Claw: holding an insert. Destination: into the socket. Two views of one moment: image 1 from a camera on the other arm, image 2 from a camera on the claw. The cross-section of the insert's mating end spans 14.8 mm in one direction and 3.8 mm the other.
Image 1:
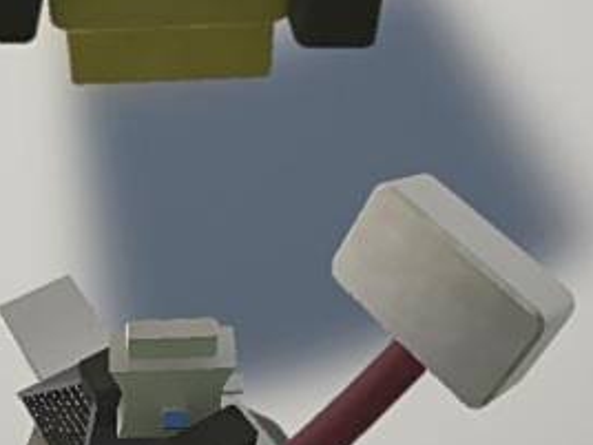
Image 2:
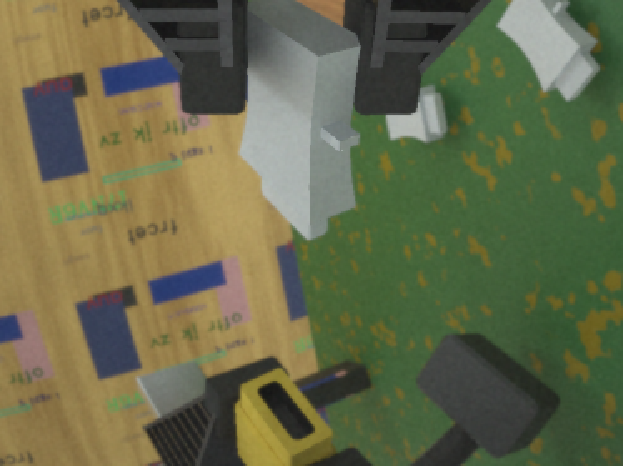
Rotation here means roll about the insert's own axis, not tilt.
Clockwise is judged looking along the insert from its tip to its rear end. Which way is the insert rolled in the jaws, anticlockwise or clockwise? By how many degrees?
30.6° clockwise
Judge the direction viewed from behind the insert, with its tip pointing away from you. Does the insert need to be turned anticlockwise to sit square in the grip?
no
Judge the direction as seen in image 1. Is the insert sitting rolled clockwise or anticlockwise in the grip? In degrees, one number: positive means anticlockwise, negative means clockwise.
-30.6
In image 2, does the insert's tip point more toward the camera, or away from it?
away
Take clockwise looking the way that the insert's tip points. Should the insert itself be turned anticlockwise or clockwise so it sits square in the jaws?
clockwise
